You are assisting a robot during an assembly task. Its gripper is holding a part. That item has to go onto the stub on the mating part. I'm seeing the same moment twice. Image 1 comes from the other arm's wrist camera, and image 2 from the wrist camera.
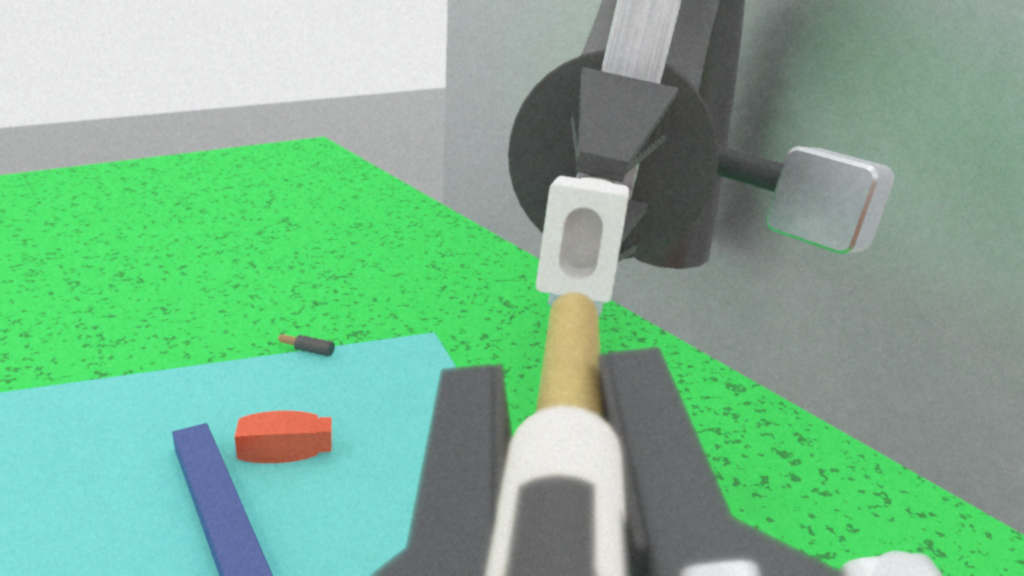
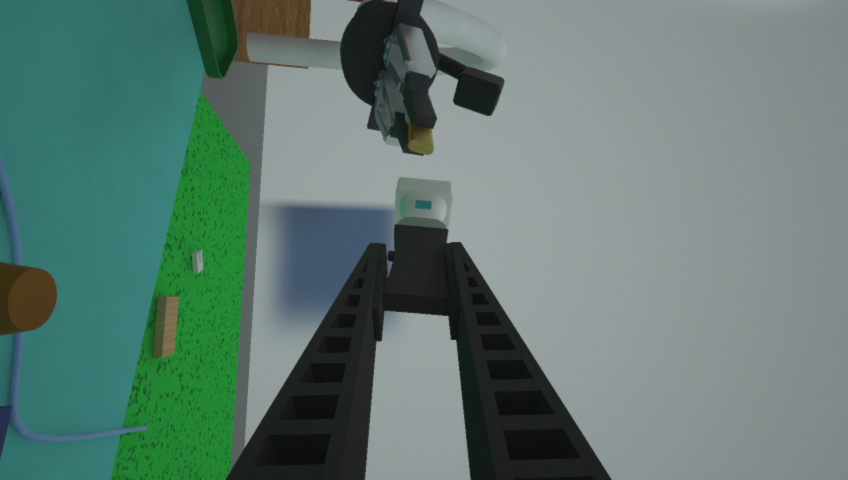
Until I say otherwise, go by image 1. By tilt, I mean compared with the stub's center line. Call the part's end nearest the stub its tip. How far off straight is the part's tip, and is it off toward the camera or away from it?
4°, toward the camera

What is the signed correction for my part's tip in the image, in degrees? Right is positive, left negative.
4°

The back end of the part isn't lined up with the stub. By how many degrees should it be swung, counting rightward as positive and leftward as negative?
-4°
